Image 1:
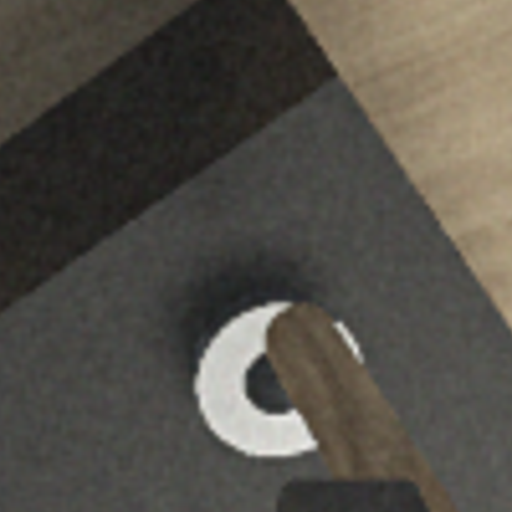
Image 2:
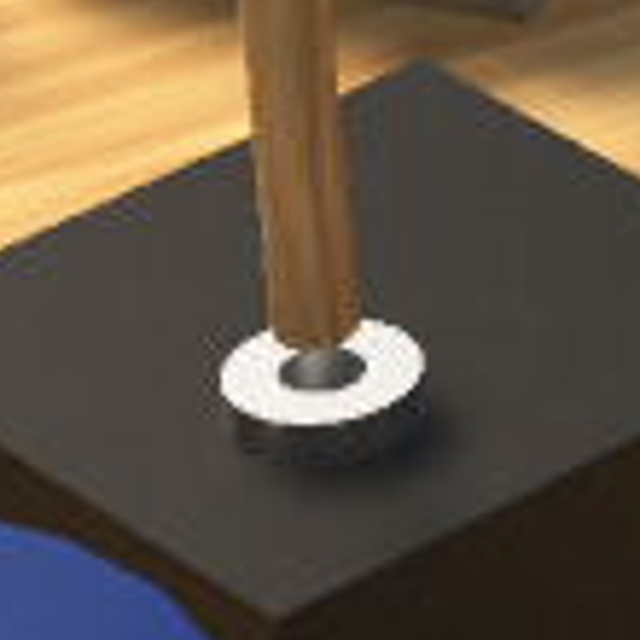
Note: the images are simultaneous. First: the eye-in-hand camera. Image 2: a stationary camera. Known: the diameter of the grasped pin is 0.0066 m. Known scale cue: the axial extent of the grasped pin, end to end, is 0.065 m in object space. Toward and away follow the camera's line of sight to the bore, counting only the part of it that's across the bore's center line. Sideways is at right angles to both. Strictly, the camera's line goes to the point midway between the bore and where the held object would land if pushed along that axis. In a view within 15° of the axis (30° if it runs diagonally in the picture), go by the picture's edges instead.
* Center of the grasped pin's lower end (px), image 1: (300, 338)

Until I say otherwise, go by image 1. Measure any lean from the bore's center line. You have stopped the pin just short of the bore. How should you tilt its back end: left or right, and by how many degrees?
Left, 3°

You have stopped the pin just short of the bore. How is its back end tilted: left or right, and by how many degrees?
Right, 3°
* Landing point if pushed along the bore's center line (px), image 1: (286, 307)

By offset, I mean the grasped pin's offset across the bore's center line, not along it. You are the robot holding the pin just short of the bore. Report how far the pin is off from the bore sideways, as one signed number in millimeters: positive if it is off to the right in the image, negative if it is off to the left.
+3.2 mm

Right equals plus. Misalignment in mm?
3.2 mm
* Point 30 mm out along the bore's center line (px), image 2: (300, 23)
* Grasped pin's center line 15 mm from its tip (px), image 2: (299, 156)
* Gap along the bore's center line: 8.2 mm

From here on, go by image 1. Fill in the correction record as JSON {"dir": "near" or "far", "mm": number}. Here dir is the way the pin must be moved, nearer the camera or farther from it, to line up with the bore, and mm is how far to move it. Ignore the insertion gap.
{"dir": "far", "mm": 6.7}
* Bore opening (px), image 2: (322, 370)
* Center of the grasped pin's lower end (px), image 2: (316, 326)
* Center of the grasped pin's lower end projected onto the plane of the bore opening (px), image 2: (322, 421)
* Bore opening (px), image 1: (279, 381)
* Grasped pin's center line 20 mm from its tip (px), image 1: (347, 416)
